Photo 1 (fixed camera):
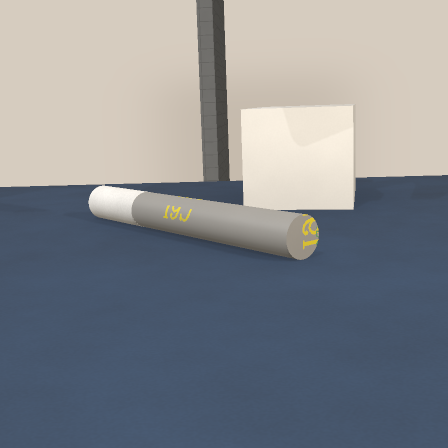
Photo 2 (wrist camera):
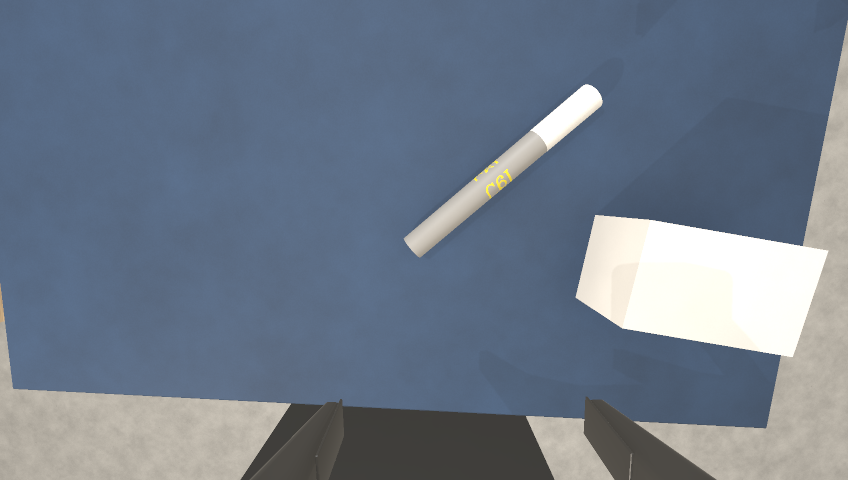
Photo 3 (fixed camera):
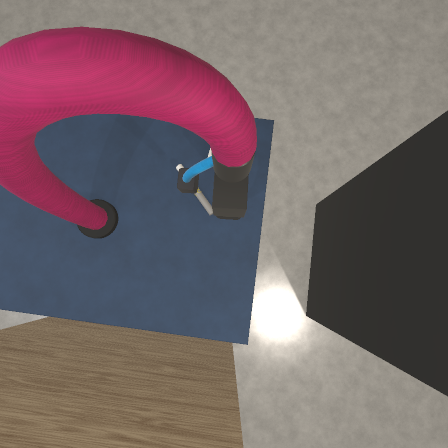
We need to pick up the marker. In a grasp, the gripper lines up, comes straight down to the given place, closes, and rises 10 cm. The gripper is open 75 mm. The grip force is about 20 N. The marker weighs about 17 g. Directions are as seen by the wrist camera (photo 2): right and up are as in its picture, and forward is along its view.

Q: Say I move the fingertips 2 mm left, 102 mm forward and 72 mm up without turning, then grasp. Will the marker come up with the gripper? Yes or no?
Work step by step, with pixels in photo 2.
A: Open fingertips: (381, 213) and (499, 211)
Their height above the table: 5 mm
Way in: clear.
The fingers overlap it by 11 mm from their tips.
Width at the pads: 43 mm
Once gripped, the pads press on it head-on.
Weight: about 17 g
Center of mass: (499, 174), 36 mm horizontally from the middle of where it's gripped
The pads can hold that.
Answer: Yes

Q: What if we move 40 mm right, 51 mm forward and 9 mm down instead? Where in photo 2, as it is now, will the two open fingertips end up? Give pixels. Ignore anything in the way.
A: (455, 376) and (615, 374)

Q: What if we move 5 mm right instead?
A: (359, 417) and (600, 415)
